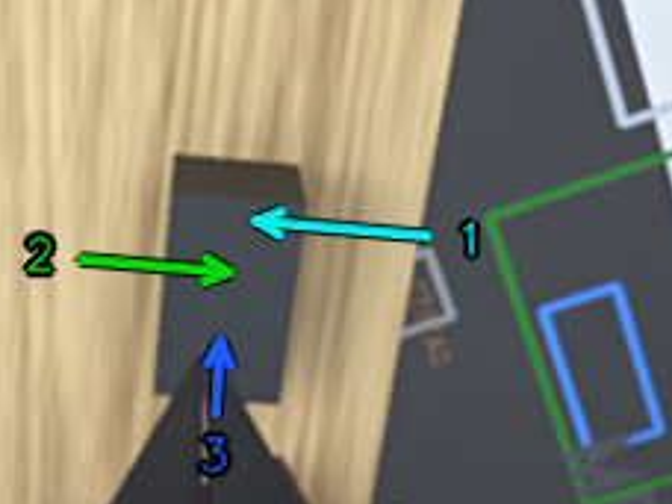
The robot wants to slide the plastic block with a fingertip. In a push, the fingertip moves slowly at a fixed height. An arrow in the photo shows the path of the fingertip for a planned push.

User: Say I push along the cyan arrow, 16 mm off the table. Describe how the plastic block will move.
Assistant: It slides, and turns counterclockwise by about 20° (seen from above).
